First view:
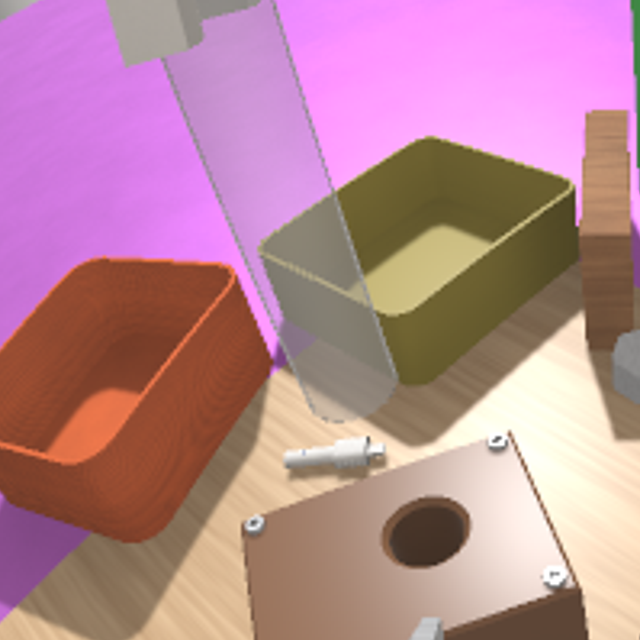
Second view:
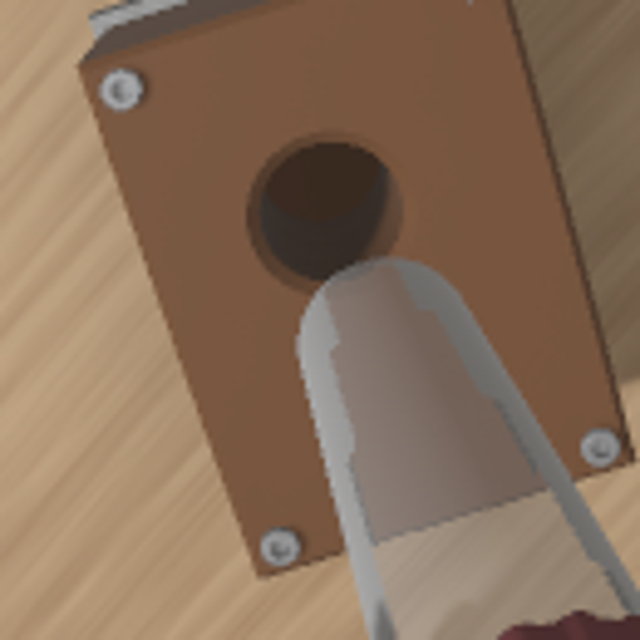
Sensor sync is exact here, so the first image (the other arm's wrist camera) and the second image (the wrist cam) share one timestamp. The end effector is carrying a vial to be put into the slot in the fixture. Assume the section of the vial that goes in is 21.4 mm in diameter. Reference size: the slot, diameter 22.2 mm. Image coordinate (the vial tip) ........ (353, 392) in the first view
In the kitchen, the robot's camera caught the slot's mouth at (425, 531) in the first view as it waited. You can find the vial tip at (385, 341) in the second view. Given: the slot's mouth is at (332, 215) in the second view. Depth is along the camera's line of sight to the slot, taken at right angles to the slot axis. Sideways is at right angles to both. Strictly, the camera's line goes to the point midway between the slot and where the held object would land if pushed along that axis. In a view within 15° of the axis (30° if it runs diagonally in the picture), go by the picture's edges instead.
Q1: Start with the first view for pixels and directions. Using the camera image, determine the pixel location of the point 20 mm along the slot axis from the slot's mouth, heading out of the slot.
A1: (408, 483)
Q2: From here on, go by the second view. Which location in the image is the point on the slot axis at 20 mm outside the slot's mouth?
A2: (339, 243)
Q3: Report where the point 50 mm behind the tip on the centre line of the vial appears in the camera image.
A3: (449, 493)
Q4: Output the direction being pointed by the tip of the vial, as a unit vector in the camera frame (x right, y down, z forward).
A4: [-0.14, -0.41, 0.90]
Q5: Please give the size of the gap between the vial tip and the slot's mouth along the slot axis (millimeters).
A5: 56.1 mm
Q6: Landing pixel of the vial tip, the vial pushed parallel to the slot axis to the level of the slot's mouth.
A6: (355, 242)
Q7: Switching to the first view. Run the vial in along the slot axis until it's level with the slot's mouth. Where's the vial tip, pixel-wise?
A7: (410, 542)
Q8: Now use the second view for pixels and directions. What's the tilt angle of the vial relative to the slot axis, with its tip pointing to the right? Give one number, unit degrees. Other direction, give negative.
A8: -2
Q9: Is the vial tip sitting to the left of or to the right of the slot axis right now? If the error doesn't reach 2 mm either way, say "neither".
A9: Right
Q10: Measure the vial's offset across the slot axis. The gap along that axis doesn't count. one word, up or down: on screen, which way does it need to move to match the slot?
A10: up
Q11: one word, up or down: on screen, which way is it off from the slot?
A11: down
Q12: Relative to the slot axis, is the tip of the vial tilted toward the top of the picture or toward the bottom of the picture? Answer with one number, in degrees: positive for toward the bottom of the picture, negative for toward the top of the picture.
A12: -1
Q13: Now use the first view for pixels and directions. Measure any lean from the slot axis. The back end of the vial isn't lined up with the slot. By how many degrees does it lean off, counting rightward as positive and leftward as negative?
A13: -2°
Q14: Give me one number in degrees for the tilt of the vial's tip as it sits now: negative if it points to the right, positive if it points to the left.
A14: -2°
